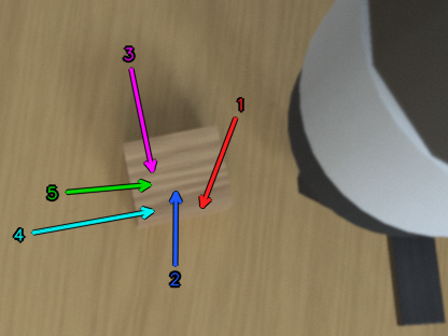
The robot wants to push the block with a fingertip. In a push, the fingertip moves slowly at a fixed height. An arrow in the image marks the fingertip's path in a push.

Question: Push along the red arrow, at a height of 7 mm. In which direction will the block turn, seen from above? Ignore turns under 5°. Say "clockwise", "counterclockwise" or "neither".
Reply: clockwise
